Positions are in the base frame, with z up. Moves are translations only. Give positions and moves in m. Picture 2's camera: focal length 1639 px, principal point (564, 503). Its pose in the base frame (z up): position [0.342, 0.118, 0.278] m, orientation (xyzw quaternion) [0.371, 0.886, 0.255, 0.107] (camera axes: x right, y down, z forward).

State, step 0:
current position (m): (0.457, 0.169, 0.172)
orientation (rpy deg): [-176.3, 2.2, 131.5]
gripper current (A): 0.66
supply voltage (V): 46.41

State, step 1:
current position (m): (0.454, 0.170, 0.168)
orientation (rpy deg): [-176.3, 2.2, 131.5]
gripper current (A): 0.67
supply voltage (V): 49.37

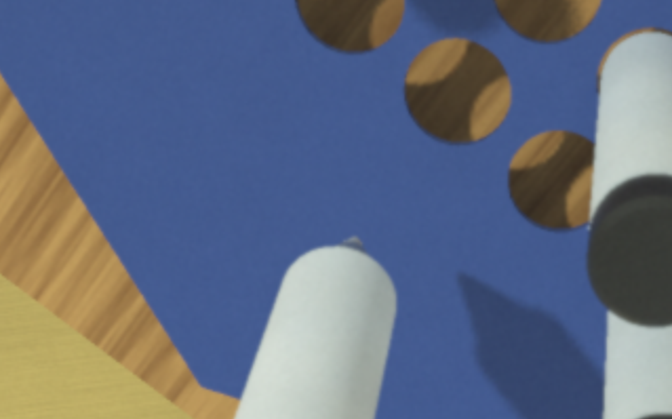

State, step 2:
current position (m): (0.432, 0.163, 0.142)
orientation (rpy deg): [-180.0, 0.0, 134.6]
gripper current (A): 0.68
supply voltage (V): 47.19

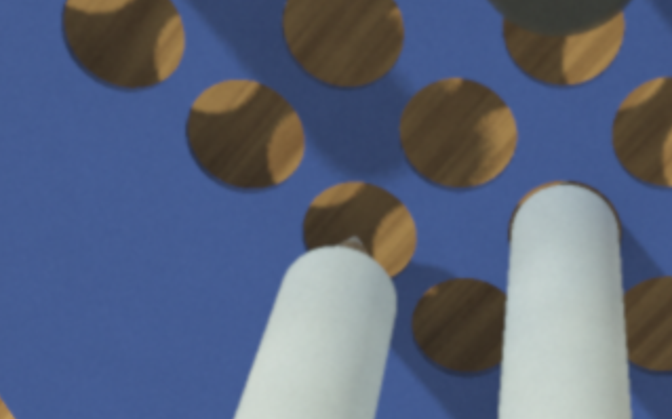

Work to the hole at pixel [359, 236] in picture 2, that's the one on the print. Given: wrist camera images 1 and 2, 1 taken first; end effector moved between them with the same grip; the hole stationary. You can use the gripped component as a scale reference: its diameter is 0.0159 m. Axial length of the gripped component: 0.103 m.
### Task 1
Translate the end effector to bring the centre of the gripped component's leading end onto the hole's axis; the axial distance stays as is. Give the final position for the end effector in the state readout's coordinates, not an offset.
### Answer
(0.432, 0.163, 0.142)
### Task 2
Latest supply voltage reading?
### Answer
47.19 V
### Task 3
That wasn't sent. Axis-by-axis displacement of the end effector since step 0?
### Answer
(-0.025, -0.006, -0.030)
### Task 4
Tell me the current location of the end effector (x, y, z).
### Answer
(0.432, 0.163, 0.142)
